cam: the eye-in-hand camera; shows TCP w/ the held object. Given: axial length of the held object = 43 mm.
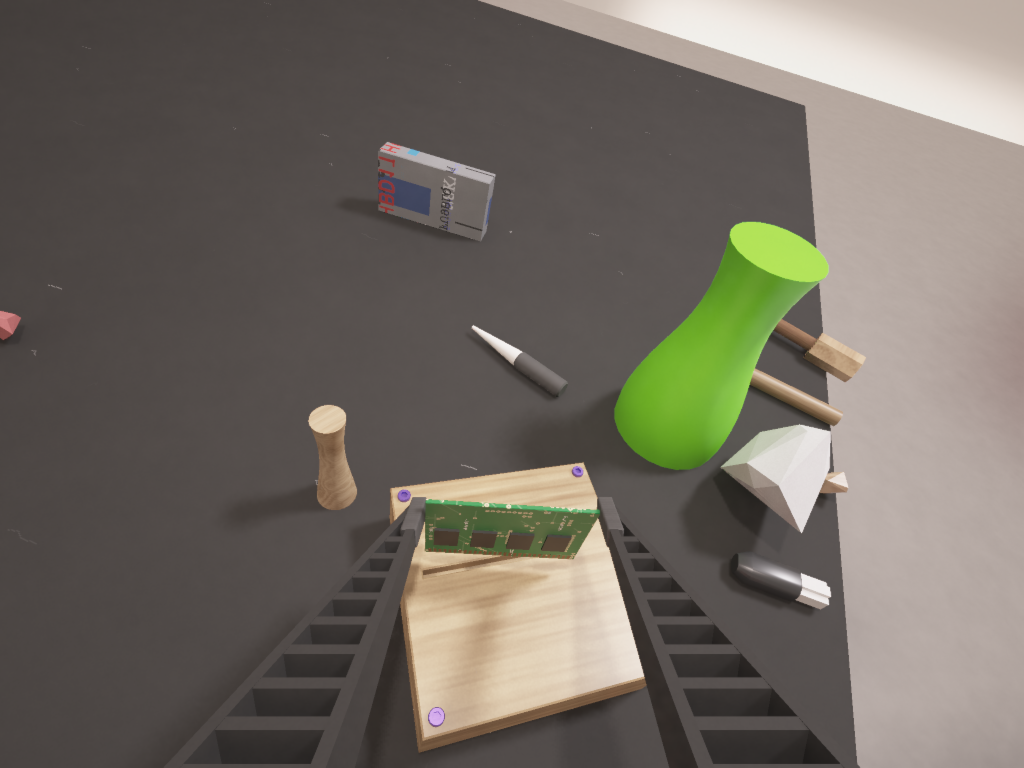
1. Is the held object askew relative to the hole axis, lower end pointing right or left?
Right

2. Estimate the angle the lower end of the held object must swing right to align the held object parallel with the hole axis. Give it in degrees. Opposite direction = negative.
-1.6

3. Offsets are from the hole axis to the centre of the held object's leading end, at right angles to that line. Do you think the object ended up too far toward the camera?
Yes

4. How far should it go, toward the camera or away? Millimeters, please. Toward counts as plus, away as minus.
-2 mm

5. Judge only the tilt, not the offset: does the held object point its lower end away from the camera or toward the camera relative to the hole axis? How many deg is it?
Away, 3.3°

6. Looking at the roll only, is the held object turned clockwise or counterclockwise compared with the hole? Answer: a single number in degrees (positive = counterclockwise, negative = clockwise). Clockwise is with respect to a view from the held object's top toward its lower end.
-14.6

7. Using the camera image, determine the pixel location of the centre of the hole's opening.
(496,560)

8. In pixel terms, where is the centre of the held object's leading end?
(500,553)

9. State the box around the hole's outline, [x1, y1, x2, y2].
[422, 544, 565, 577]

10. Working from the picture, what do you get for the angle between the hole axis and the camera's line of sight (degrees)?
24.8°

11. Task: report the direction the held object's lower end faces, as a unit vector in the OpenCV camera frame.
[-0.13, 0.63, 0.77]

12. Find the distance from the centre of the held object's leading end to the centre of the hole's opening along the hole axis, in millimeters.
11 mm

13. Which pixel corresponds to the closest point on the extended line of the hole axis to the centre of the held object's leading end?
(500,549)

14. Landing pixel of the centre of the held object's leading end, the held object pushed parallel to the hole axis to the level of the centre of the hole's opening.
(495,564)

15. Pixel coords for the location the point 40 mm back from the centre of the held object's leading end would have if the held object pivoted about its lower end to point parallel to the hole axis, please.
(518,505)
